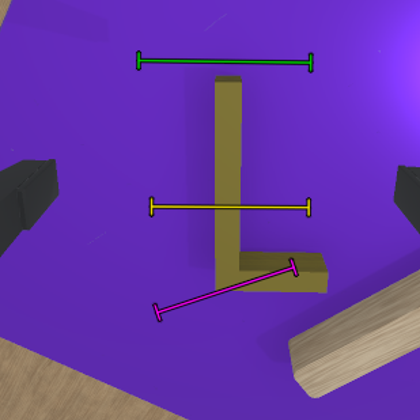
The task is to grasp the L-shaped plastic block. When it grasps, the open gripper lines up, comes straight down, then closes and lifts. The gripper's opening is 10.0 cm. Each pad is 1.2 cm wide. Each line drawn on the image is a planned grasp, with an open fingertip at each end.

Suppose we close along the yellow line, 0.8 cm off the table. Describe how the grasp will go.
It's held firmly, and lifts cleanly.
